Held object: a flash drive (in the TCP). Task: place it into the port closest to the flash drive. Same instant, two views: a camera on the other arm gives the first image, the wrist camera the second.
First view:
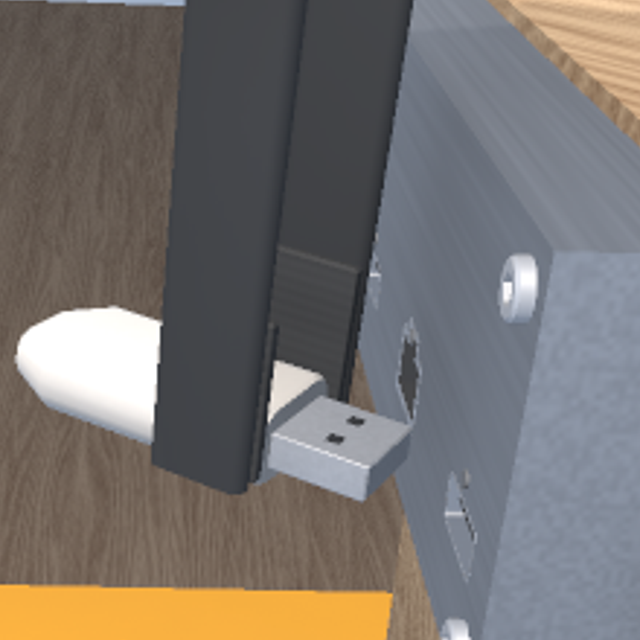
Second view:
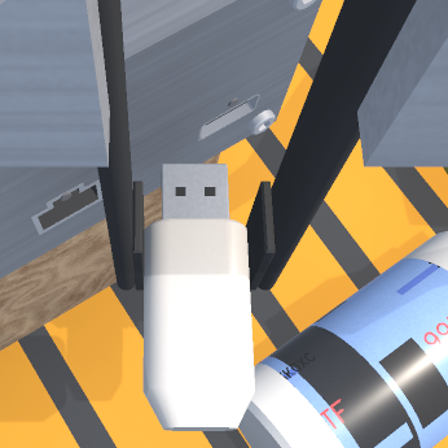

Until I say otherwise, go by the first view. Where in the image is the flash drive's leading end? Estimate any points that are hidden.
(389, 464)

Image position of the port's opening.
(459, 524)

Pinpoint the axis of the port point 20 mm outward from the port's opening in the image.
(265, 519)

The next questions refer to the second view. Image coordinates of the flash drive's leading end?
(193, 169)

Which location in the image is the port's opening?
(228, 117)

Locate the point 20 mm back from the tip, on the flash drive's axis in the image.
(196, 271)

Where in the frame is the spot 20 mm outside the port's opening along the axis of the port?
(289, 200)

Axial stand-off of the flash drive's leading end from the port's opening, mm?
6 mm

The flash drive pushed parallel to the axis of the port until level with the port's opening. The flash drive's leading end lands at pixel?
(177, 145)

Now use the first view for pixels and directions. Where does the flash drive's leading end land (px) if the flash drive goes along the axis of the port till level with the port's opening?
(440, 465)

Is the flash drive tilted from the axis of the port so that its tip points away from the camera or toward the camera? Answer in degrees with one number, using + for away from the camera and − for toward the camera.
-27

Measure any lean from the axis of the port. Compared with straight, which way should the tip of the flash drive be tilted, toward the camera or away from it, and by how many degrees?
Away from the camera, 27°

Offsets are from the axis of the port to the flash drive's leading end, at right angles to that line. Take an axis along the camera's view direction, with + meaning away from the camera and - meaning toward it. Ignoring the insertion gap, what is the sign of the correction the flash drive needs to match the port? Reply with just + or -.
-

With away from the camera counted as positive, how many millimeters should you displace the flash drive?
-10 mm

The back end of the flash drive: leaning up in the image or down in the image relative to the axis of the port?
up

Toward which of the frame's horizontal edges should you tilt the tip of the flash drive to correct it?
Toward the top edge

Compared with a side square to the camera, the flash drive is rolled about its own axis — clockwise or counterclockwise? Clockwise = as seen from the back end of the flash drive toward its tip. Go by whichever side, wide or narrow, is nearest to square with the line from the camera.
clockwise

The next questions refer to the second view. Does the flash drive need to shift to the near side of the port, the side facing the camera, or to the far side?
far

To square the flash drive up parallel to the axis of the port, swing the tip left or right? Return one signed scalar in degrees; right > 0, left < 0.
-29

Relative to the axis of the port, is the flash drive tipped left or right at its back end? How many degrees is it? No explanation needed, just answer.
left, 29 degrees
